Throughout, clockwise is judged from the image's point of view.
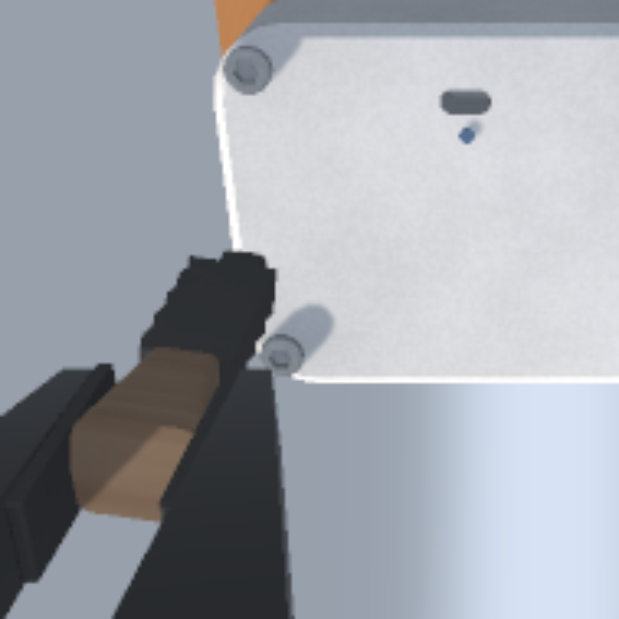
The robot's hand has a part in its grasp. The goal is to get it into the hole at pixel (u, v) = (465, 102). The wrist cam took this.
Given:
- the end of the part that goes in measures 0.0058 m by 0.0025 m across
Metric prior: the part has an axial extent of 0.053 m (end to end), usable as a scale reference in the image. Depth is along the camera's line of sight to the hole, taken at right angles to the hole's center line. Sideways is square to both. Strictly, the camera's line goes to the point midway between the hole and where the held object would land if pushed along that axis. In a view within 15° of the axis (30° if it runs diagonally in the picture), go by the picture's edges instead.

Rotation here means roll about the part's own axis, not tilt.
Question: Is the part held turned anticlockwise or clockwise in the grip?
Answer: clockwise
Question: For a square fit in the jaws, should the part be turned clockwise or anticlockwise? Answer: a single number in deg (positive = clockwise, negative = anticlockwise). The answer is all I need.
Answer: -10
